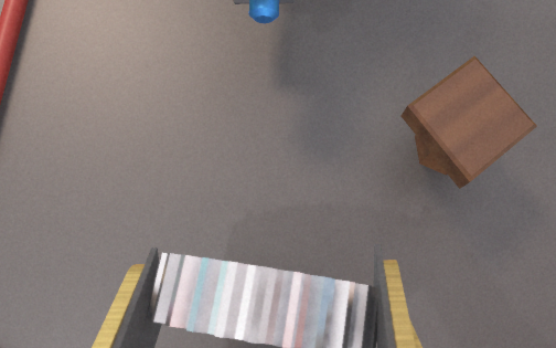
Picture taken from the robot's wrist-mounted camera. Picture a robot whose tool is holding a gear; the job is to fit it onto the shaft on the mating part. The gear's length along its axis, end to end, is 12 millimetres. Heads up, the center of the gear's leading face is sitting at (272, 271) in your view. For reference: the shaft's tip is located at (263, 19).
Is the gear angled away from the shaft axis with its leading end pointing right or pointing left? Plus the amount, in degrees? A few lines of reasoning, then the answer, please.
Leading end at (272, 271)
10 mm back along its center line: (263, 321)
If it were straight, that would be at (271, 322)
The difference has a component of 7.7 px left
At about 4.76 px/mm, that's 7.7 / 4.76 = 1.6 mm
Its back end leans asin(1.6 / 10) = 9° that way, so its leading end points right
Answer: right, 9 degrees
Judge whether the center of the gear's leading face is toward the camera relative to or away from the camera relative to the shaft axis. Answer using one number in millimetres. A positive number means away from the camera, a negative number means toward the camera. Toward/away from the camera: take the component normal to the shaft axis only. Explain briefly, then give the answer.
Leading end at (272, 271), shaft at (263, 19)
Gap along the axis ≈ 59.6 mm
Pushed straight on, it lands at (277, 22)
Its miss has a component of 2.7 px away from the camera
Scale that way ≈ 1.64 px/mm
Offset = 2.7 / 1.64 = 1.6 mm
Answer: 1.6
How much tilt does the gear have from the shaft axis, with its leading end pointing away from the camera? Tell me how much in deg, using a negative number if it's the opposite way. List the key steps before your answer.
If it were straight, the gear would be seen about 88° from end-on
It's seen about 89° from end-on
Its back end leans 89 - 88 = 1° away from the camera, so its leading end points toward the camera
Answer: -1
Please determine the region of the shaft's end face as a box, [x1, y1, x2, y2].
[254, 15, 273, 23]
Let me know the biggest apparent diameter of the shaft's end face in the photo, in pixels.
19 px
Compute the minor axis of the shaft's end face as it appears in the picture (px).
8 px
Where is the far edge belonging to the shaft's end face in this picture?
(263, 23)
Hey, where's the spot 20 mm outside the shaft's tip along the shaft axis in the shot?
(261, 94)
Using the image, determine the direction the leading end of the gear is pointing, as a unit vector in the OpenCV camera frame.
[0.15, -0.90, 0.40]
